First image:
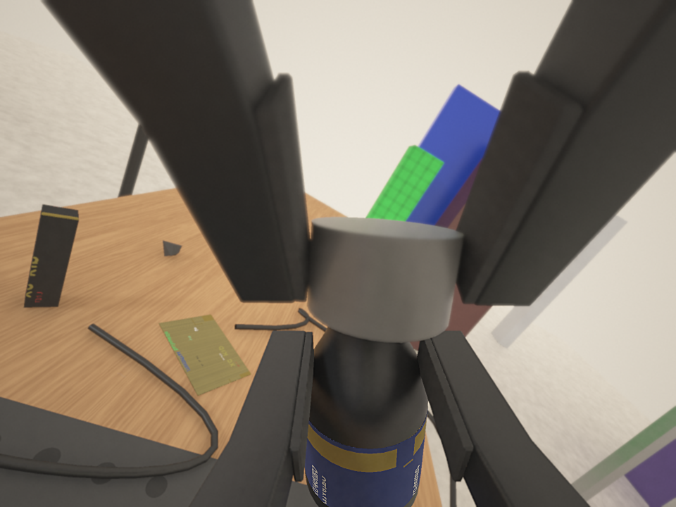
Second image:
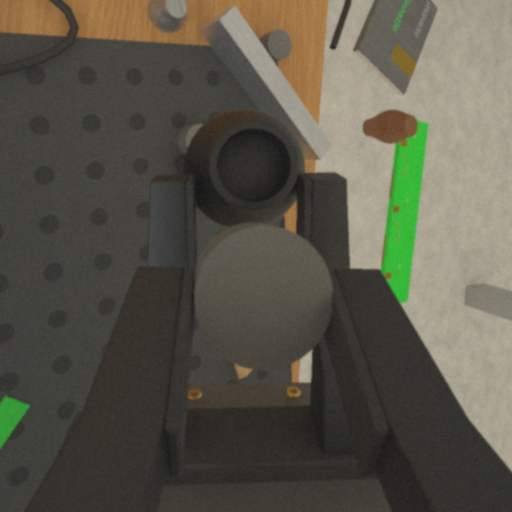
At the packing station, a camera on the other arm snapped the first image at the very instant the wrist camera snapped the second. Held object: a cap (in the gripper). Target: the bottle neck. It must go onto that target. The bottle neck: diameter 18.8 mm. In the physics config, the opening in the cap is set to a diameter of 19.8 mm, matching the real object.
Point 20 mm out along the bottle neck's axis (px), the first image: (369, 188)
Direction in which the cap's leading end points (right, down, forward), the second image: [-0.09, 0.10, 0.99]
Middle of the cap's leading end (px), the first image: (375, 307)
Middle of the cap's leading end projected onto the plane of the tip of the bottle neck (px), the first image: (375, 314)
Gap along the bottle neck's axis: 1.3 mm
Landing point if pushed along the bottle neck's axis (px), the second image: (251, 279)
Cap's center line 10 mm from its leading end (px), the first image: (382, 251)
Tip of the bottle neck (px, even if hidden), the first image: (367, 269)

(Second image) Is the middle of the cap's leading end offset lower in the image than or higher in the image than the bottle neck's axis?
Lower

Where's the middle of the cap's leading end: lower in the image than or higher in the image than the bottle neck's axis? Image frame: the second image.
Lower
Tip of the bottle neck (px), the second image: (253, 165)

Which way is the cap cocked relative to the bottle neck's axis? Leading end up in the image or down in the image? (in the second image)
Down

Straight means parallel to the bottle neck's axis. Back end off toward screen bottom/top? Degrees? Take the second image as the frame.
Toward screen top, 4°
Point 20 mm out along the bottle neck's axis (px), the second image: (264, 161)
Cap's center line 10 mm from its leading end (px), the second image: (260, 291)

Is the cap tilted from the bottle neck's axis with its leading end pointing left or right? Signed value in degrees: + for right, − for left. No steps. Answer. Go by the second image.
-4

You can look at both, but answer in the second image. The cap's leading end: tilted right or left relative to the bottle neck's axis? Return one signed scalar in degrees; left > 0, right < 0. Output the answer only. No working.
4
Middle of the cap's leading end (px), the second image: (252, 281)
